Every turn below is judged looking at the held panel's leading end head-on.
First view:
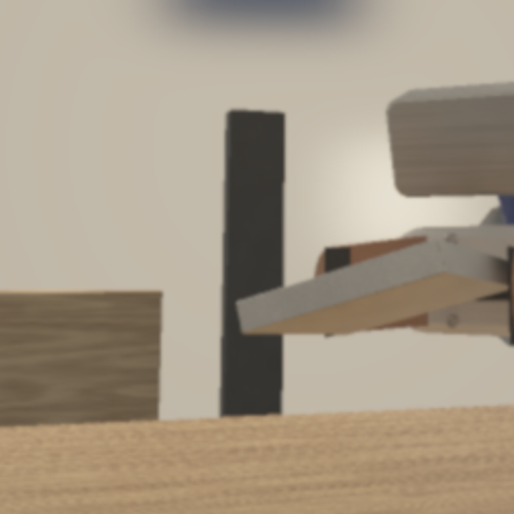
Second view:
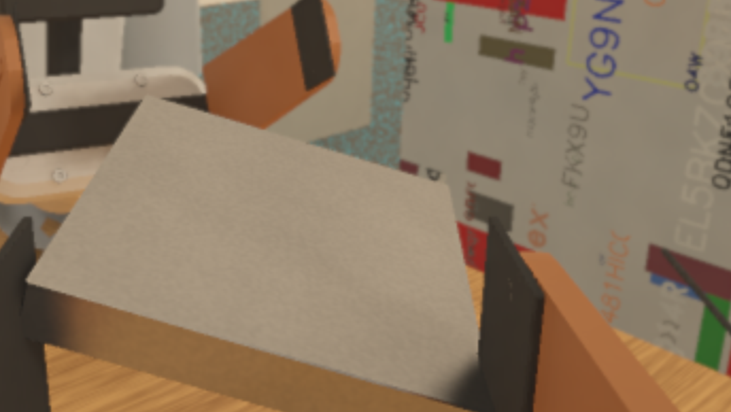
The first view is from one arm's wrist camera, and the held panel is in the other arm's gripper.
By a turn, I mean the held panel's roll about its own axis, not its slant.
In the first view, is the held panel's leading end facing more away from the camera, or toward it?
Toward
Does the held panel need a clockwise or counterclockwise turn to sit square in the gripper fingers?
Clockwise
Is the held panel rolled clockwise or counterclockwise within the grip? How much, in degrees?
Counterclockwise, 16 deg
